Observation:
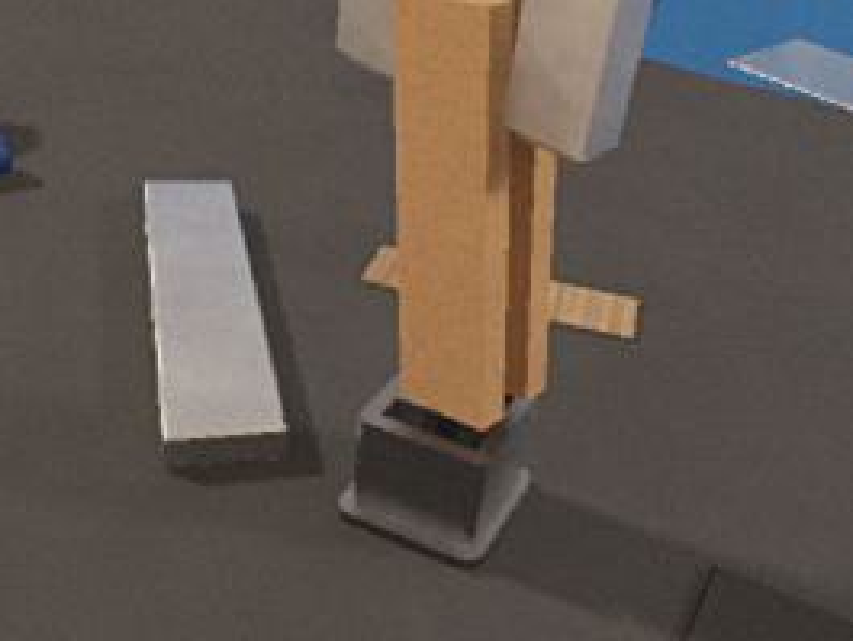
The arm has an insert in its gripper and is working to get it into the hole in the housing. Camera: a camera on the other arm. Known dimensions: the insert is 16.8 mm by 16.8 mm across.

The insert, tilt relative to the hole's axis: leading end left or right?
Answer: right
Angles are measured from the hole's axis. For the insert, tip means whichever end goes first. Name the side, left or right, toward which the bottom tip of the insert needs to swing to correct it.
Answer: left
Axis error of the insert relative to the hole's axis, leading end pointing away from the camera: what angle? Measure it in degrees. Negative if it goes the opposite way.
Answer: -6
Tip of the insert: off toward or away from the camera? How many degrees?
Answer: Toward, 6°
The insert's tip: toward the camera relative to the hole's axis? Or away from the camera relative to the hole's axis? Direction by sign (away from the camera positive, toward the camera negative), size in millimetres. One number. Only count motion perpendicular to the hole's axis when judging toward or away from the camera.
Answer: -1
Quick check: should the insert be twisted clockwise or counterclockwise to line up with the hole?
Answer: counterclockwise
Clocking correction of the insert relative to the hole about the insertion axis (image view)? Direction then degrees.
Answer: CCW 15 deg
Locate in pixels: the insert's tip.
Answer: [474, 392]
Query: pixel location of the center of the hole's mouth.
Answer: [450, 405]
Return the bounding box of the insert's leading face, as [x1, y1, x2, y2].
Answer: [408, 358, 538, 430]
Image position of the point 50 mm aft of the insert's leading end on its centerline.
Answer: [477, 89]
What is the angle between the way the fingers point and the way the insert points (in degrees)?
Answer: 11°
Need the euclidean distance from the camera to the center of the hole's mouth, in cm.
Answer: 17.4 cm
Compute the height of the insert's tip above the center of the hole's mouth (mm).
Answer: 4 mm
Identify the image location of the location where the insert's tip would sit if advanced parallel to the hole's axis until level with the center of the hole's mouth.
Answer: [471, 412]
